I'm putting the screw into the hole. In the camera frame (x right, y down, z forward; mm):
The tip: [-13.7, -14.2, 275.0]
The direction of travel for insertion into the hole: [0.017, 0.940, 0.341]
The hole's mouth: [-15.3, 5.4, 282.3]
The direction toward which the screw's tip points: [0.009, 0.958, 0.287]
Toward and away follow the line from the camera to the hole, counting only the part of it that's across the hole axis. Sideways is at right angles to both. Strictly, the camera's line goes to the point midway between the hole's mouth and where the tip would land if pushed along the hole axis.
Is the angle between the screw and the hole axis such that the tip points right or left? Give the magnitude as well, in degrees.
Left, 0.7°
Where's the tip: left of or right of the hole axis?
Right
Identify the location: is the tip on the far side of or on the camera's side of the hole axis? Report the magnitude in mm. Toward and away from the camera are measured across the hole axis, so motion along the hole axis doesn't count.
Camera's side, 0.4 mm
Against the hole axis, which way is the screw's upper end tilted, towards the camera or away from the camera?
Away
